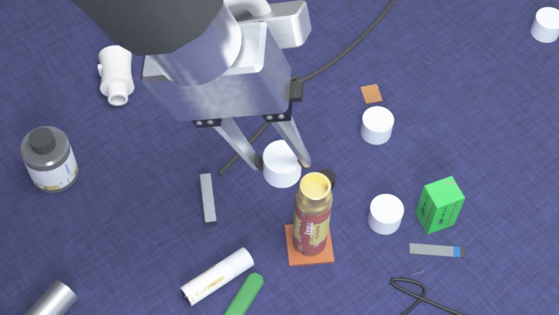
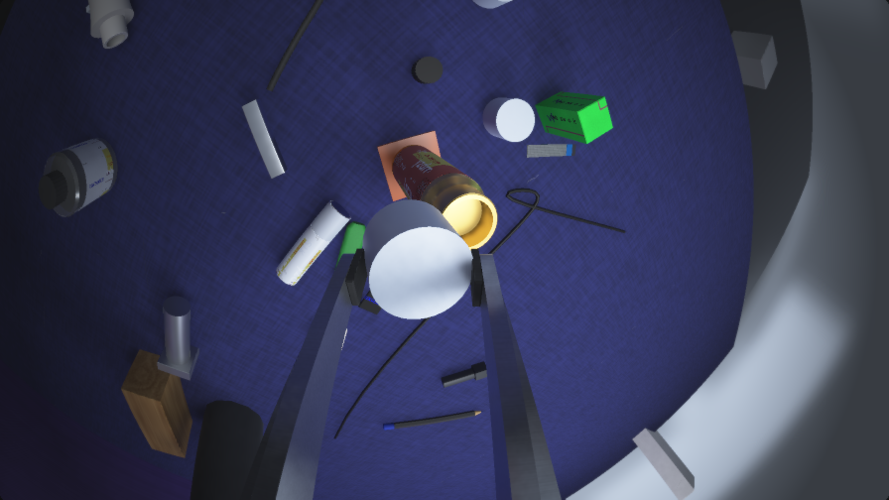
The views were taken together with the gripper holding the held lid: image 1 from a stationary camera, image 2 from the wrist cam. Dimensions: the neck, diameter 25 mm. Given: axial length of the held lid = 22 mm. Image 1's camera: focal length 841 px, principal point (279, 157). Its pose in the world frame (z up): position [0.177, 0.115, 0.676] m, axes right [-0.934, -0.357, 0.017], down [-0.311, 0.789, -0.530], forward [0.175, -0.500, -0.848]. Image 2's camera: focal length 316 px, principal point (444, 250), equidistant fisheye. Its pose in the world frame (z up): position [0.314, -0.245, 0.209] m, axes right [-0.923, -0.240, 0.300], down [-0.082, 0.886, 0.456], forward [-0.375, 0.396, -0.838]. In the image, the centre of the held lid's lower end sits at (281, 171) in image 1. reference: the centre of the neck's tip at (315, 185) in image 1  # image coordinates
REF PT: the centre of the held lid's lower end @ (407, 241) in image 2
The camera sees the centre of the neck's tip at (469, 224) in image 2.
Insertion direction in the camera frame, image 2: [-0.30, -0.46, 0.84]
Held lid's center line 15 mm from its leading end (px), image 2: (417, 264)
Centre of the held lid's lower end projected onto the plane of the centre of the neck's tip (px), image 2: (400, 227)
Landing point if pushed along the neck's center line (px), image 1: (281, 179)
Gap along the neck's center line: 12.0 mm

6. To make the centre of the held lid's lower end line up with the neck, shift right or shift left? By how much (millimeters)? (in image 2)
26.8 mm right

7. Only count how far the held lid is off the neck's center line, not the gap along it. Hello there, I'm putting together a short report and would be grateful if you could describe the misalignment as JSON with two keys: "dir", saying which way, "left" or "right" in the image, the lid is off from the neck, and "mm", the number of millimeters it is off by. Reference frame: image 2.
{"dir": "left", "mm": 26.8}
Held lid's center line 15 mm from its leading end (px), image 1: (282, 161)
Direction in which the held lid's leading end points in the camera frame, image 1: [-0.02, 0.53, 0.85]
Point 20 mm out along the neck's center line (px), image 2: (491, 247)
